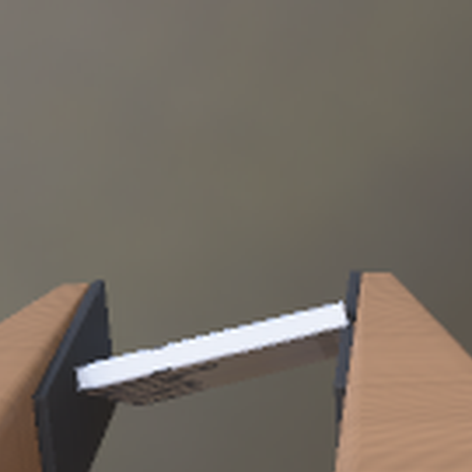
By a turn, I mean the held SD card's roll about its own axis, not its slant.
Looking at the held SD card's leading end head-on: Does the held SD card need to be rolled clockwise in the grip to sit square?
No
